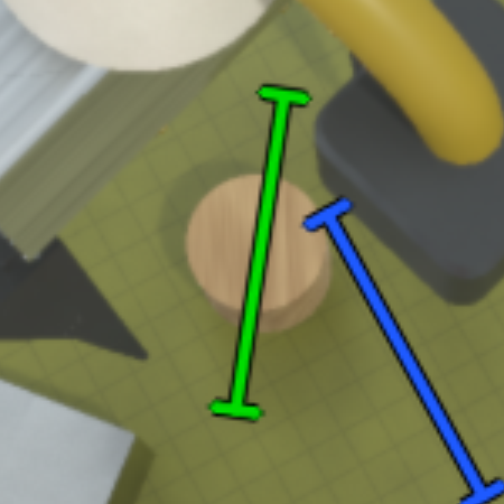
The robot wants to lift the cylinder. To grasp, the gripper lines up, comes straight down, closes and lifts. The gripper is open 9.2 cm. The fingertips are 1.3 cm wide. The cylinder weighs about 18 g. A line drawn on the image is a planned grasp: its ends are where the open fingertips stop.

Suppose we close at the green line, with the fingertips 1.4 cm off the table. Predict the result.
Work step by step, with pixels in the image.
Open fingertips: (235, 410) and (284, 95)
Way in: clear.
The fingers overlap it by 1.1 cm from their tips.
Width at the pads: 3.8 cm
Once gripped, the pads press on it head-on.
Weight: about 18 g
Center of mass: (260, 255), 0.0 cm horizontally from the middle of where it's gripped
The pads can hold that.
Answer: It's held firmly, and lifts cleanly.
